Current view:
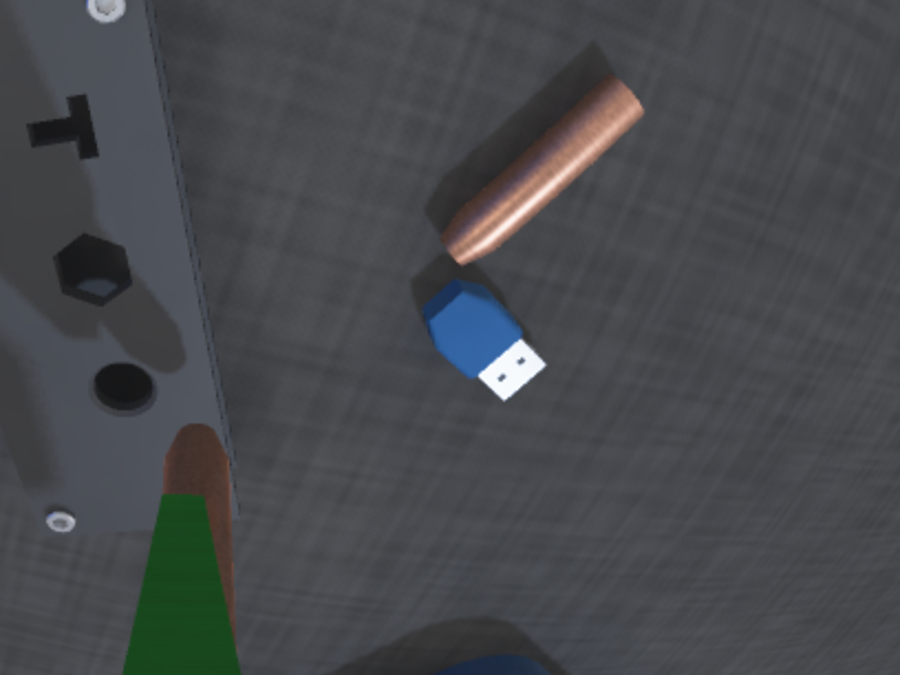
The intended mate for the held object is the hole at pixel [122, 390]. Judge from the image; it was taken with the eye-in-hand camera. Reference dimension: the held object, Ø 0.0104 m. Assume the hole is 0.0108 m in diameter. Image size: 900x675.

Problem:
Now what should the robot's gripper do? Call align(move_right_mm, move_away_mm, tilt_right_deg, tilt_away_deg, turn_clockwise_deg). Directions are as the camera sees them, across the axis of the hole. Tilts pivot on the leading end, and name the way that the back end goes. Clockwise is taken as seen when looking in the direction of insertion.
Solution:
align(-13.1, -0.3, 0, -3, 0)
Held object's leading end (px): (196, 437)
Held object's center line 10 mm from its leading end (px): (196, 479)
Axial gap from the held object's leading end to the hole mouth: 12 mm
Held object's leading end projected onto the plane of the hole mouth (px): (196, 395)
